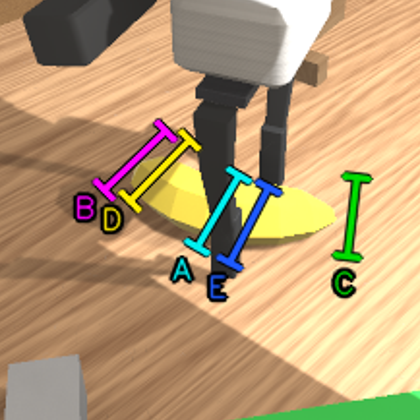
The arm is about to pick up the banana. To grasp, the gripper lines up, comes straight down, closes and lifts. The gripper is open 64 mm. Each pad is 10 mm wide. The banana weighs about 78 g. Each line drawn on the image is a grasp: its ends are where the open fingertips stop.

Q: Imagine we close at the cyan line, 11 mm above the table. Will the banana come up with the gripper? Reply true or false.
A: true
